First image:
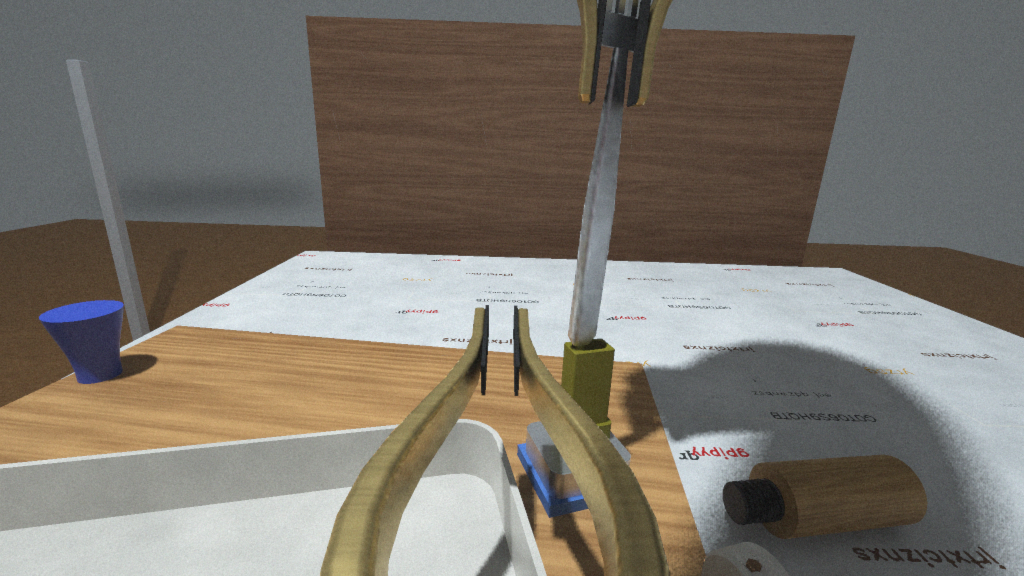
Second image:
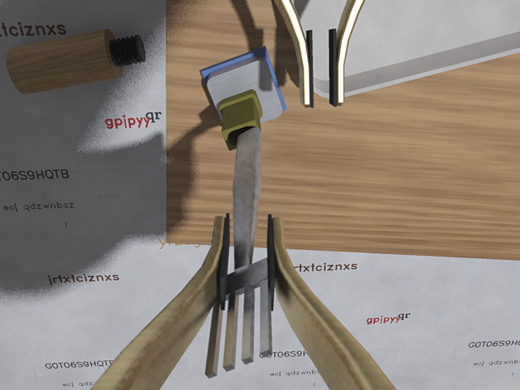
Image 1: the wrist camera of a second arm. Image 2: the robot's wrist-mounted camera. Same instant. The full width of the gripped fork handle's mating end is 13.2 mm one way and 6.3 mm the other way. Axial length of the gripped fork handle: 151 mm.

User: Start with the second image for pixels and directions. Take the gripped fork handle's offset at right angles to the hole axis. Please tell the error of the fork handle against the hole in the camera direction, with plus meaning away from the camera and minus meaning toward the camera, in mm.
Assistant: -1.9 mm
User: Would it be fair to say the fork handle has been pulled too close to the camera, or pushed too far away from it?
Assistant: pulled
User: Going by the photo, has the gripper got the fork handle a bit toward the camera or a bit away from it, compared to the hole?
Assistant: A bit toward the camera, 1.9 mm.
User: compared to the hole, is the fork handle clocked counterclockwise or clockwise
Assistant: counterclockwise
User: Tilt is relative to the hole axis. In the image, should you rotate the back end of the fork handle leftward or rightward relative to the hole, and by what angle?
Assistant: Rightward, 3°
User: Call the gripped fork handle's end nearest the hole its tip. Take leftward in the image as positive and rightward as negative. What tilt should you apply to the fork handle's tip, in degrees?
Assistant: 3°
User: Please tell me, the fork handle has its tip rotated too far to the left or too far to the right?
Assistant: Too far to the right.
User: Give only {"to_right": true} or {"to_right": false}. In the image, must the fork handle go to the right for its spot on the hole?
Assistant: {"to_right": false}
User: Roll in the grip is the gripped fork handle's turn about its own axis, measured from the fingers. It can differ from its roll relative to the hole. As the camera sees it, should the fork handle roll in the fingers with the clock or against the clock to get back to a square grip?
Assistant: with the clock
